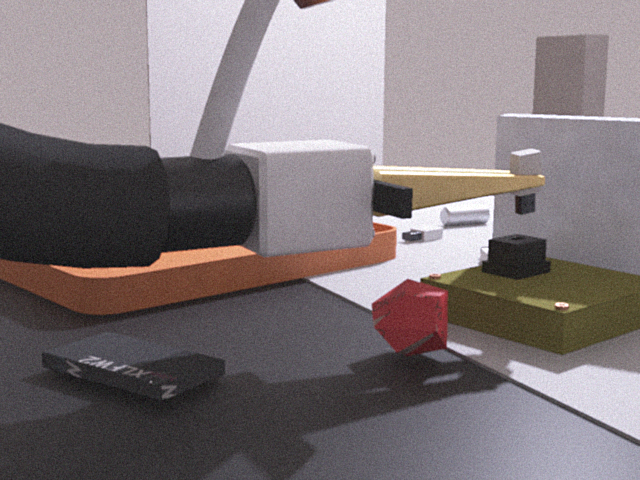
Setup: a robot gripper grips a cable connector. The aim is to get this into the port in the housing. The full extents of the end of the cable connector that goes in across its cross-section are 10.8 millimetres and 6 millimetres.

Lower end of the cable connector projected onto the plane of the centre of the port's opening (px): (523, 239)
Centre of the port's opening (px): (517, 238)
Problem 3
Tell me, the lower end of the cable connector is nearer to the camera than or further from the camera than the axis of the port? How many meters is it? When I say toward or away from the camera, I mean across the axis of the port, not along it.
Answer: Unclear from this view: probably between 0.004 m nearer and 0.008 m further. A closer look or another angle would help.
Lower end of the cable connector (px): (525, 212)
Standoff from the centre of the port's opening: 0.015 m
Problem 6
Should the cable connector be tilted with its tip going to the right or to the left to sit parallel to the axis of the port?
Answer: Left
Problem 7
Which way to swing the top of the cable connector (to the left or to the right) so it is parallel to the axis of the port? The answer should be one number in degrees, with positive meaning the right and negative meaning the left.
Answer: +2.1
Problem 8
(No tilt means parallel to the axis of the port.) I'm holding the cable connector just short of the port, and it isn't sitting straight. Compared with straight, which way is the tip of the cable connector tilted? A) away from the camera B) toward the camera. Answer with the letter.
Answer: A
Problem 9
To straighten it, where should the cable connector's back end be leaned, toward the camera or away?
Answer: It should be leaned away from the camera.
